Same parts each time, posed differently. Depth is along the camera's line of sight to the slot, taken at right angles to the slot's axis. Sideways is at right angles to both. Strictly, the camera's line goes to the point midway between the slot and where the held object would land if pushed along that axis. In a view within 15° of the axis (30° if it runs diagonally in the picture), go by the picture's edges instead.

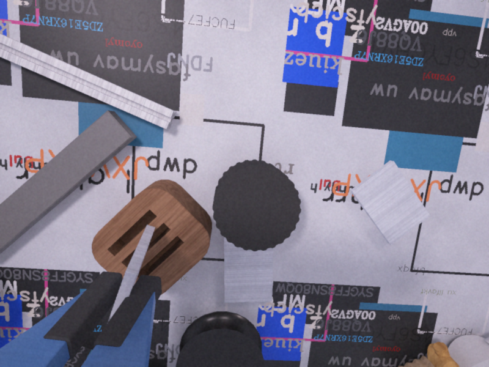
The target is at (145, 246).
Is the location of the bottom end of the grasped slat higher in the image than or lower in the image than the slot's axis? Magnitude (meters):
Lower, 0.0019 m
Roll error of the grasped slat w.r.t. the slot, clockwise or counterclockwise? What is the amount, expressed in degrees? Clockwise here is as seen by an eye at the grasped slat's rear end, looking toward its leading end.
Counterclockwise, 26°
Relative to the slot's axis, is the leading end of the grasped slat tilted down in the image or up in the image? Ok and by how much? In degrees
Up, 4°

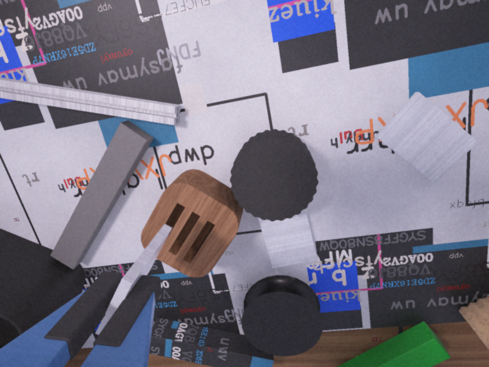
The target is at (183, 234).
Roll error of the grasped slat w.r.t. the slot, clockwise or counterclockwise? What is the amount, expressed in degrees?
Counterclockwise, 2°
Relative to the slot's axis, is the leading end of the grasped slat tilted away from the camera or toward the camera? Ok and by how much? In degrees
0°

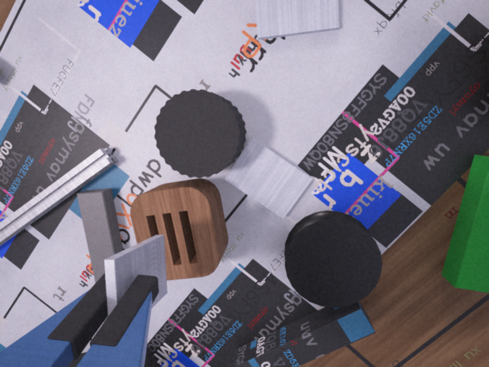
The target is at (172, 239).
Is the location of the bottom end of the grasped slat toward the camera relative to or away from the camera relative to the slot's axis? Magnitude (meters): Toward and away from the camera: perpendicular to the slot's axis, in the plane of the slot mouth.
Away, 0.0035 m
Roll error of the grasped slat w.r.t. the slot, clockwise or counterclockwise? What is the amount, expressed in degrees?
Clockwise, 6°
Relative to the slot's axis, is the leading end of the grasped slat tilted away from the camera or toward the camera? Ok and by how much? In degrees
Away, 5°

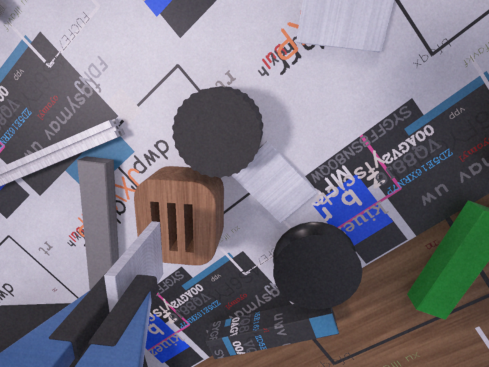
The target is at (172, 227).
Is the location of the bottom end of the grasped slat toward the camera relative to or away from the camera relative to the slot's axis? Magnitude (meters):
0.0000 m
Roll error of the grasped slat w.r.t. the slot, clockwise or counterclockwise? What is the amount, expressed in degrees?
0°
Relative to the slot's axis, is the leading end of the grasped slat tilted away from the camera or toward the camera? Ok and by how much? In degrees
0°

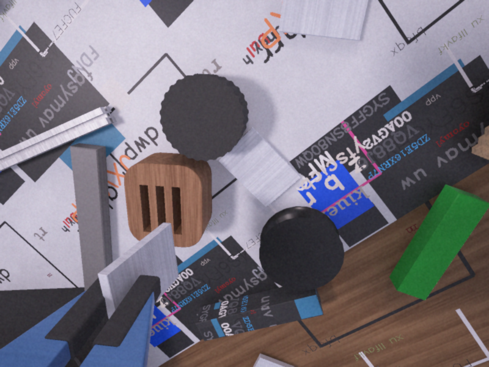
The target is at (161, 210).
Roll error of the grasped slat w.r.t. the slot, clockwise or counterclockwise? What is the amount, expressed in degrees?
Counterclockwise, 5°
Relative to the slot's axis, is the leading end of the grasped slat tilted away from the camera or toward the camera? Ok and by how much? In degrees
Toward, 7°
